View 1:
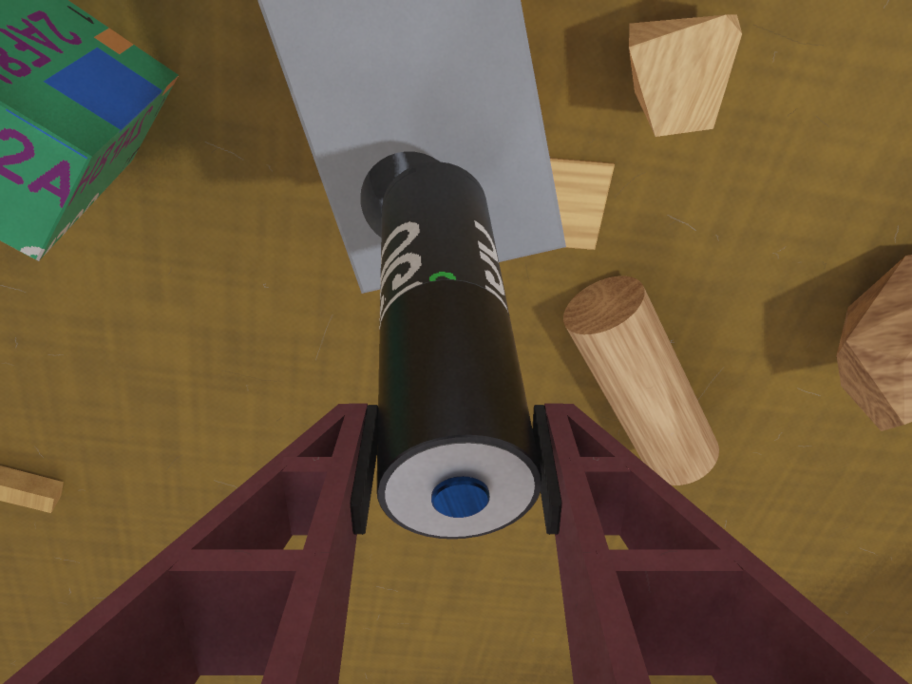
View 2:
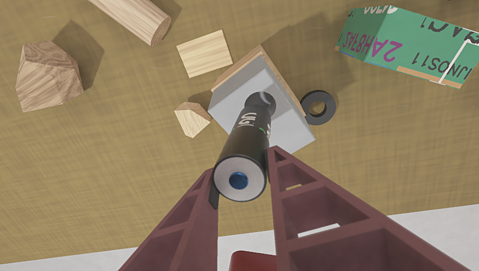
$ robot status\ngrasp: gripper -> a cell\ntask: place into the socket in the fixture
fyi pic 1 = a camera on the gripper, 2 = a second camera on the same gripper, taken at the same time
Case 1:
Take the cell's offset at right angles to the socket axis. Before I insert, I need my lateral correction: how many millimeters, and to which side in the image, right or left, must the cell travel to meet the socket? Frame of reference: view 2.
5 mm, right

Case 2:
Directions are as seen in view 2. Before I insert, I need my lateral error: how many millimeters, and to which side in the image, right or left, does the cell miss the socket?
5 mm, left

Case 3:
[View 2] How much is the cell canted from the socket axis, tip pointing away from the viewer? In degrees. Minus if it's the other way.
+8.8

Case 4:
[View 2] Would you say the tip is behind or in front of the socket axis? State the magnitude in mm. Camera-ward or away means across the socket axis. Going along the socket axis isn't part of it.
behind, 4 mm

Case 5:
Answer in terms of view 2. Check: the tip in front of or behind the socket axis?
behind

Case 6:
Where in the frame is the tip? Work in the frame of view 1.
(434, 209)

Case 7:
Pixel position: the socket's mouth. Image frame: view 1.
(410, 201)

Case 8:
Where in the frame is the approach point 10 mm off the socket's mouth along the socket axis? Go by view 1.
(407, 218)

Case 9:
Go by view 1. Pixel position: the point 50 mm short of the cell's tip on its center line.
(450, 382)

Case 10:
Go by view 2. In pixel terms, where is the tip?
(254, 120)

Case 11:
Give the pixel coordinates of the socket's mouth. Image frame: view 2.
(260, 106)

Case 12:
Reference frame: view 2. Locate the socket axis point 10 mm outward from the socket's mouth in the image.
(261, 113)

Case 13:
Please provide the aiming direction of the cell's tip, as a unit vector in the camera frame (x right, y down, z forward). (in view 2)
[0.13, -0.39, 0.91]

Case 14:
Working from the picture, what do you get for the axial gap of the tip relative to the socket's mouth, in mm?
11 mm

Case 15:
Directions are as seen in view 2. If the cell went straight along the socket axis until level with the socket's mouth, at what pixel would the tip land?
(253, 112)

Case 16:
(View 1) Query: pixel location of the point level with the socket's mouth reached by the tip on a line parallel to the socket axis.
(435, 190)
